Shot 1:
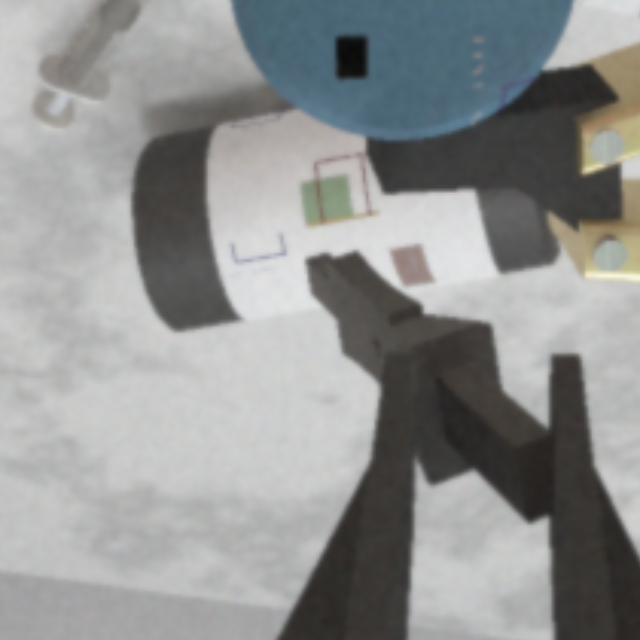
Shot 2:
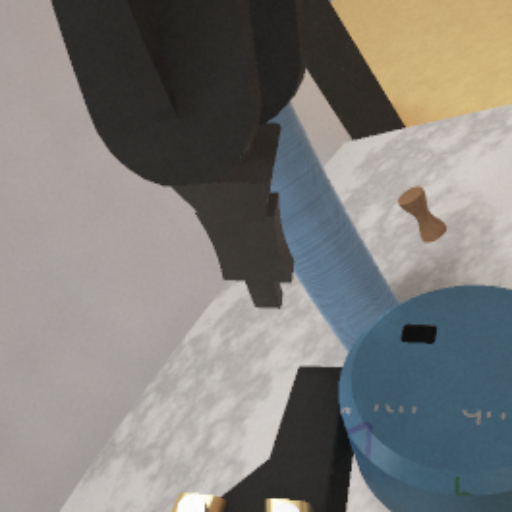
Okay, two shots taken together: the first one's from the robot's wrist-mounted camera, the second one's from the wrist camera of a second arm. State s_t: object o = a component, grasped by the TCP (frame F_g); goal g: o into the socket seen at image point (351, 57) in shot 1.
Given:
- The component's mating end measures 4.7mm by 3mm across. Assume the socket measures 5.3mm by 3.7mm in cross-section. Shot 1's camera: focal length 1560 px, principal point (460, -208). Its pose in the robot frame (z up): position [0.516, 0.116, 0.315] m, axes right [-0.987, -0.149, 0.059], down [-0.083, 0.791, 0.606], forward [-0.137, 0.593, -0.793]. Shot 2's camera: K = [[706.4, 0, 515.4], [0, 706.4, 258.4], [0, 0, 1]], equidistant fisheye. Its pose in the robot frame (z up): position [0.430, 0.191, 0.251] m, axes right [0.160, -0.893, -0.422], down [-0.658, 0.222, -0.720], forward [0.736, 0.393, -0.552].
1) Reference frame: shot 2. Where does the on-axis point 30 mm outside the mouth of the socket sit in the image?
(399, 179)
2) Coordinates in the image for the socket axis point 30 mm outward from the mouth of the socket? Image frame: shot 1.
(366, 169)
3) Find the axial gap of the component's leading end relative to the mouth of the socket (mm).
1.2 mm
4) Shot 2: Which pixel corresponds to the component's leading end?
(269, 300)
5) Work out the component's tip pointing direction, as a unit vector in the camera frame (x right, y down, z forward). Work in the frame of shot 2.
[-0.15, 0.49, 0.86]
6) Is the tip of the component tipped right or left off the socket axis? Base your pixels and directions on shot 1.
Left
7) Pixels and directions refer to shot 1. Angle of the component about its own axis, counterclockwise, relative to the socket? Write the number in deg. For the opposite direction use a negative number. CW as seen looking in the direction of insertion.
7
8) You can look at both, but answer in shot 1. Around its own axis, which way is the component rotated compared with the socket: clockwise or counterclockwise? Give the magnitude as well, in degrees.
Counterclockwise, 7°
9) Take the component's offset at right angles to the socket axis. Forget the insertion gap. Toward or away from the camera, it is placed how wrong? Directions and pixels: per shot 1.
Too far away from the camera
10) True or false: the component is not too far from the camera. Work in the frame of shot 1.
False
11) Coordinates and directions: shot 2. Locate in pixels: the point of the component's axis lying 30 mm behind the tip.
(236, 201)
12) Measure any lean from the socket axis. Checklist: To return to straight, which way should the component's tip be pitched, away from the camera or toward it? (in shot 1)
The tip should be pitched 9° toward the camera.
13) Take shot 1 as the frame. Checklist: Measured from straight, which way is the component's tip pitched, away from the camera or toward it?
The tip is pitched 9° away from the camera.
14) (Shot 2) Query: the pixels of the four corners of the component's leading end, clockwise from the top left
(257, 292), (283, 293), (281, 309), (254, 307)
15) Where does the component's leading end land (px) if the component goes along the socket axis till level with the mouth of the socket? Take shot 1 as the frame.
(318, 267)
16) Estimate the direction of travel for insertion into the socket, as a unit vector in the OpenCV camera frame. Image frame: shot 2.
[-0.01, 0.74, 0.67]
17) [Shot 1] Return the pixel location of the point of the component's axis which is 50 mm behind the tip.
(500, 440)
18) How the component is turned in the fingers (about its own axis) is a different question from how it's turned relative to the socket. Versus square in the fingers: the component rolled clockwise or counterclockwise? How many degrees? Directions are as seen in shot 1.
Counterclockwise, 10°
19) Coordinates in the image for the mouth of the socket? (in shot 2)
(419, 333)
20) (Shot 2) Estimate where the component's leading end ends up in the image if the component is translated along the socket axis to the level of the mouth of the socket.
(270, 305)
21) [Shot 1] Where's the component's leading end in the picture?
(318, 272)
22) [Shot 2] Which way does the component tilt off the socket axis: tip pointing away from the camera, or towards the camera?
Away
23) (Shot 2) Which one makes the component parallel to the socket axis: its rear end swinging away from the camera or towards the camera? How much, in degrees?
Away, 20°
